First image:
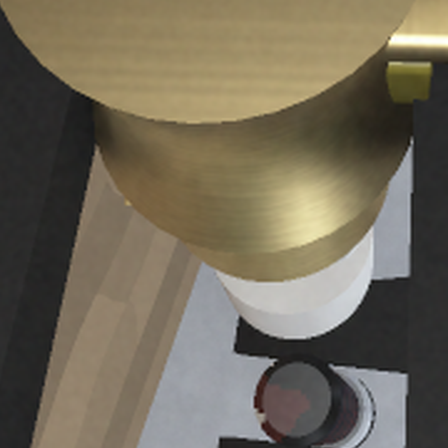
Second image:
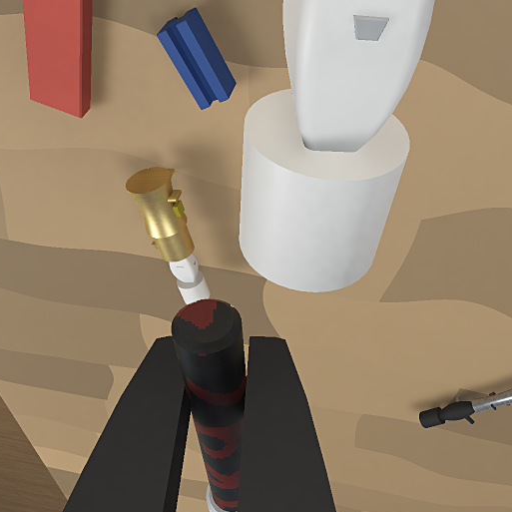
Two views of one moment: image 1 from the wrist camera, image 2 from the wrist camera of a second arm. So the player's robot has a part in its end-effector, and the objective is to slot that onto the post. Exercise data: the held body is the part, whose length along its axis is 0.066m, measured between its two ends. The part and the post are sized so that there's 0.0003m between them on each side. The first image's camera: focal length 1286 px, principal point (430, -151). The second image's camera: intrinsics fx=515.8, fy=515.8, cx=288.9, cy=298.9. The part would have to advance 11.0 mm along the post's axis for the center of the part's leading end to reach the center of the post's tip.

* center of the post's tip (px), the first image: (296, 399)
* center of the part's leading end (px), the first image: (297, 260)
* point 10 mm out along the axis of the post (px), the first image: (287, 396)
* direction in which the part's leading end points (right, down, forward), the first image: [-0.04, 0.49, 0.87]
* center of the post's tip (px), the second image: (205, 320)
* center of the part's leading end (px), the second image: (307, 243)
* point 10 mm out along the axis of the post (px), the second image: (195, 253)
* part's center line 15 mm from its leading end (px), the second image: (334, 92)
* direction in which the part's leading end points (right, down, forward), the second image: [-0.11, 0.64, 0.76]
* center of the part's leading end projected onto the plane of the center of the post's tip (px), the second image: (302, 317)
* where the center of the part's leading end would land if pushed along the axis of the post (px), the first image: (307, 275)

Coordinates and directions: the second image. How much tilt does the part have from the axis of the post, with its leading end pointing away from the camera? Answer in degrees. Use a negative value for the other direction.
+1.3

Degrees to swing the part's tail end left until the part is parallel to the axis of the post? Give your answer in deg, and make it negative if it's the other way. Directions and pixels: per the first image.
+1.4
